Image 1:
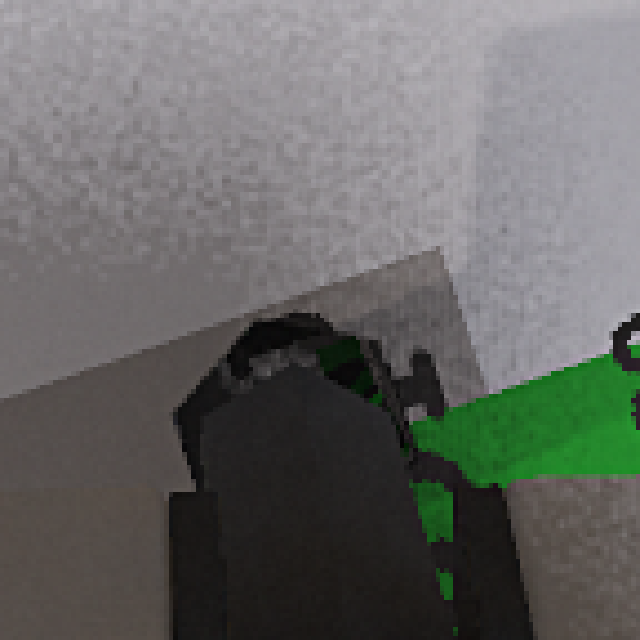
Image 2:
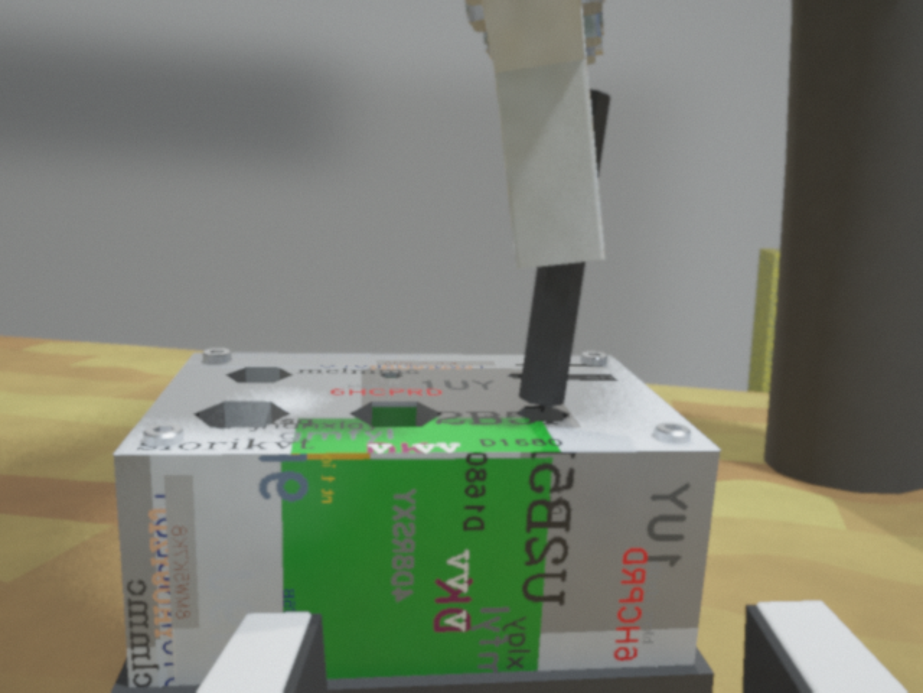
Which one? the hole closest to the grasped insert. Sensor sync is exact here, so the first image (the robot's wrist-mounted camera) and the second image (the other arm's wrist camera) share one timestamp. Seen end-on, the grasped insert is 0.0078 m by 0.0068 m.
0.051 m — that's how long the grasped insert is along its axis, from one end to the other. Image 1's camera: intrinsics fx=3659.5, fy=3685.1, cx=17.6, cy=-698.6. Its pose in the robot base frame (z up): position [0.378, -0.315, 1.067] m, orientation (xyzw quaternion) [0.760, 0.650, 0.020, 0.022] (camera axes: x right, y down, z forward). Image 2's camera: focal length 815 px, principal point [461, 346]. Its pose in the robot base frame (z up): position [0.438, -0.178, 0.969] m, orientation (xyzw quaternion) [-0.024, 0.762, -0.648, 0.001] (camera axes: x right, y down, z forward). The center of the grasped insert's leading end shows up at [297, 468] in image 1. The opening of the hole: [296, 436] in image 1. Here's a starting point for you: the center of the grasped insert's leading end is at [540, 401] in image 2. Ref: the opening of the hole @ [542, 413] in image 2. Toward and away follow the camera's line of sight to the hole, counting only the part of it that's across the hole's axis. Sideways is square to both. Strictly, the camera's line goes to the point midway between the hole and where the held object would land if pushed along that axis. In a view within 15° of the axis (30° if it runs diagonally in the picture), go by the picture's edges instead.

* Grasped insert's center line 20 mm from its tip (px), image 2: [558, 283]
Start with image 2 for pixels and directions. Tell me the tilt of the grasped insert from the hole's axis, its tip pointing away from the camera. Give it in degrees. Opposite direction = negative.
-5.6
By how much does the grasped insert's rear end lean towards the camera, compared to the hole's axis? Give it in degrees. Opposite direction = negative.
-5.6
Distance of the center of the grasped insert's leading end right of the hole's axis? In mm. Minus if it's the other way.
-0.5
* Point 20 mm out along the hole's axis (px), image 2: [550, 296]
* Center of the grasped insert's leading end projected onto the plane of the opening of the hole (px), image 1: [289, 450]
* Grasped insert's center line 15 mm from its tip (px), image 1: [321, 601]
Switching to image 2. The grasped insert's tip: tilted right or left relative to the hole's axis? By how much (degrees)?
Left, 4.5°
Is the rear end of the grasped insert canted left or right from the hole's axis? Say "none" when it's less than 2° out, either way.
Right
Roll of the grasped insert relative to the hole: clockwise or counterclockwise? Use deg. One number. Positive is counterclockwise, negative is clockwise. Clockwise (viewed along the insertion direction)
-16.5
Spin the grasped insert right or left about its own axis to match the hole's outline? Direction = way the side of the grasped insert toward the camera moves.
Right
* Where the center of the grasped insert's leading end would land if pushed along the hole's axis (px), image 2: [540, 412]
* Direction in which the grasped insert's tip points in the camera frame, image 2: [-0.13, 0.98, 0.15]
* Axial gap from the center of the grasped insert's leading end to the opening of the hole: 1.9 mm
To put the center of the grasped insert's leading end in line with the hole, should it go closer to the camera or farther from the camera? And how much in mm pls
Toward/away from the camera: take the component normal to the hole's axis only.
Closer, 0.3 mm
